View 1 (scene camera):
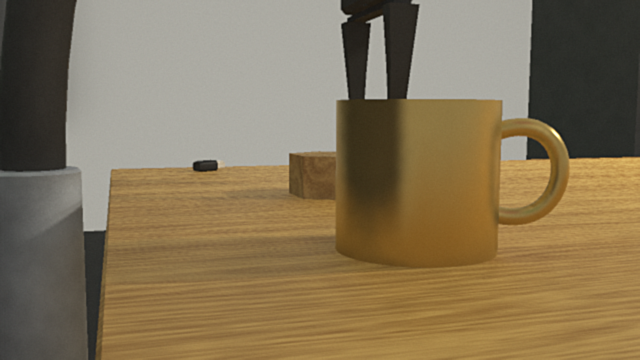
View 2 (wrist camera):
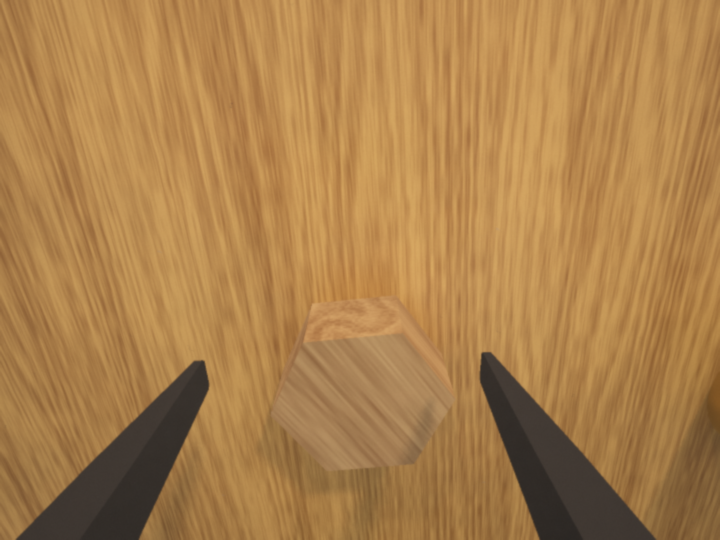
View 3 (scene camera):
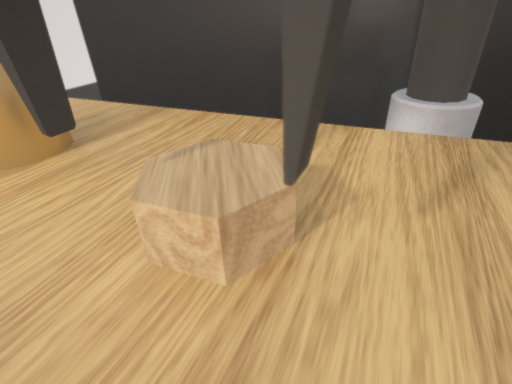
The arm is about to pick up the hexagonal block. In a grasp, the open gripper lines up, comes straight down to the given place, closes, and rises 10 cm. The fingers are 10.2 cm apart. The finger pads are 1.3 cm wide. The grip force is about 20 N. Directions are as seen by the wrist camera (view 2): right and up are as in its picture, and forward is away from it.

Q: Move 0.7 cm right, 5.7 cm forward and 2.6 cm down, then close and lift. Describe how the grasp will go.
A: It's held firmly, and lifts cleanly.

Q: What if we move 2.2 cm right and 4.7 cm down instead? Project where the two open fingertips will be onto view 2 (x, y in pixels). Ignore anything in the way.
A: (265, 498) and (539, 492)

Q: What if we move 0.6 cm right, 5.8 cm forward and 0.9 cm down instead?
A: (259, 362) and (459, 356)

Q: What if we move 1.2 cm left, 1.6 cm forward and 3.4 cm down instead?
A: (192, 444) and (440, 438)

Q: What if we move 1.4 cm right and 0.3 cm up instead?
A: (243, 365) and (517, 358)
